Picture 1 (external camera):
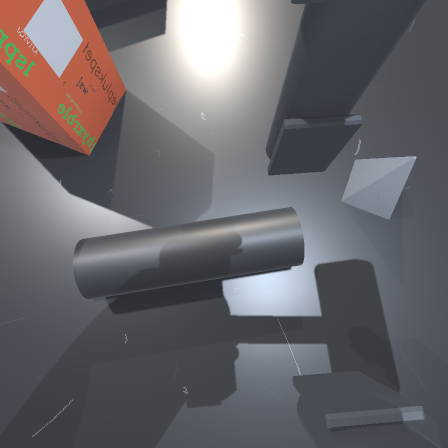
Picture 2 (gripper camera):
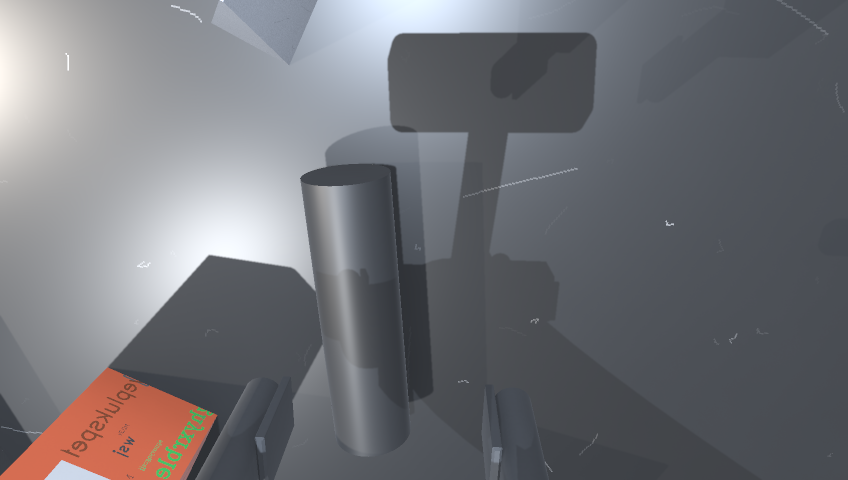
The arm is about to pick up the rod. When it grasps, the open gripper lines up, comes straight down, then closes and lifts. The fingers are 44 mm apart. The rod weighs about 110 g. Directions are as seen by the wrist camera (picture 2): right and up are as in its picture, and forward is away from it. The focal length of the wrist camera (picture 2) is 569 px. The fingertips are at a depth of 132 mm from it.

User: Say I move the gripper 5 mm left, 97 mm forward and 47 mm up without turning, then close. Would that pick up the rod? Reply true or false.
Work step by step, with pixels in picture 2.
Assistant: Open fingertips: (336, 216) and (445, 219)
Their height above the table: 21 mm
Way in: a finger hits the rod at (328, 211).
Answer: false

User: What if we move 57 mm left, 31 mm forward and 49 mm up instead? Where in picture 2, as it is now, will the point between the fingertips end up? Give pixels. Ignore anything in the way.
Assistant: (192, 199)

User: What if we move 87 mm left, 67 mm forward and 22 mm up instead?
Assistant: (152, 286)

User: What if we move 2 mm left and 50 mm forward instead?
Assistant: (392, 359)

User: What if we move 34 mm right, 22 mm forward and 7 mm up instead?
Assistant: (517, 353)
